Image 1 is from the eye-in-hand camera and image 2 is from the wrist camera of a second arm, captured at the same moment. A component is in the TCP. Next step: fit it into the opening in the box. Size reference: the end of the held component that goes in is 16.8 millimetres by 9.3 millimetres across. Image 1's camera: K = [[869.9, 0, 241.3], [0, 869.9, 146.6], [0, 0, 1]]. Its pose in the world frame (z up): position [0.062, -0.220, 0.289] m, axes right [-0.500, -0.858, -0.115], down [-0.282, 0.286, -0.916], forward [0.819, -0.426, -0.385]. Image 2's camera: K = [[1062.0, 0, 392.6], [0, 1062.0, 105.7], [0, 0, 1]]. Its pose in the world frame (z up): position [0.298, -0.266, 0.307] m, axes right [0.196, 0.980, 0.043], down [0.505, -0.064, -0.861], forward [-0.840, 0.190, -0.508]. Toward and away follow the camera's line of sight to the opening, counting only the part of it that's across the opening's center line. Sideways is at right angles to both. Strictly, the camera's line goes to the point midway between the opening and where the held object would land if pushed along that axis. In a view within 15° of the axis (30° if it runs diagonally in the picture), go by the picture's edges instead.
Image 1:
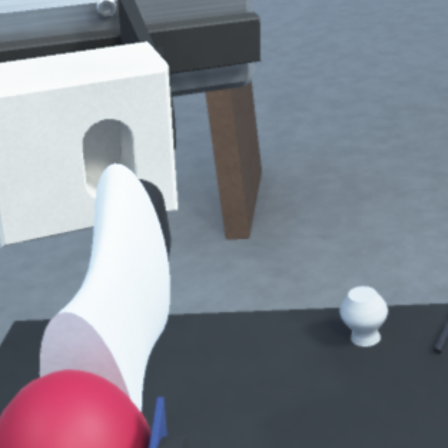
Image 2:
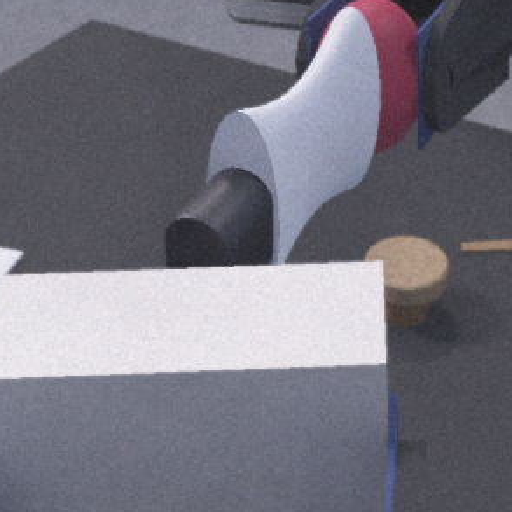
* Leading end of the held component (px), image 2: (196, 271)
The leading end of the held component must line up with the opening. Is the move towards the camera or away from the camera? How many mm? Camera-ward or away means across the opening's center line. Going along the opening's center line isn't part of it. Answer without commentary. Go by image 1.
Towards, 0.1 mm
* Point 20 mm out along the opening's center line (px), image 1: (135, 206)
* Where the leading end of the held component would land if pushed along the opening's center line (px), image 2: (165, 407)
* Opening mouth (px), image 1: (109, 161)
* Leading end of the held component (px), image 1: (142, 219)
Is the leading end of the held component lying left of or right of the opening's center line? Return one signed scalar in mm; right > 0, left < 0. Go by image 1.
0.0
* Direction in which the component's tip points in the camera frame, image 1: [0.02, -0.43, 0.90]
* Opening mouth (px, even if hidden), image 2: (165, 406)
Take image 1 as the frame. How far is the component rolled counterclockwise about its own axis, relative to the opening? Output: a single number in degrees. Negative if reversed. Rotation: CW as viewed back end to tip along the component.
5
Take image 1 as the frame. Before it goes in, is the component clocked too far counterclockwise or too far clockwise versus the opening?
counterclockwise
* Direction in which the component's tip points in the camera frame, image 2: [-0.34, 0.43, -0.84]
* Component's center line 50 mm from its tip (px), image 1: (92, 422)
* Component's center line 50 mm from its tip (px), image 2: (347, 102)
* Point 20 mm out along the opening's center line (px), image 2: (192, 292)
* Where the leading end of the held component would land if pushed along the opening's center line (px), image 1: (110, 161)
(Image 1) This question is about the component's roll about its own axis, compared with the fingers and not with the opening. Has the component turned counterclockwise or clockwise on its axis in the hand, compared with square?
Counterclockwise
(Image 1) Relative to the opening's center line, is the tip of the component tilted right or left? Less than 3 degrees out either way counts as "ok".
Right
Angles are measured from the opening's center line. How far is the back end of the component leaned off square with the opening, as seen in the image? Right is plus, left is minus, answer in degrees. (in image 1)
-20°
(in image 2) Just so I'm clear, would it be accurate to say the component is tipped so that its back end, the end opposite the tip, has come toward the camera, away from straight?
Yes
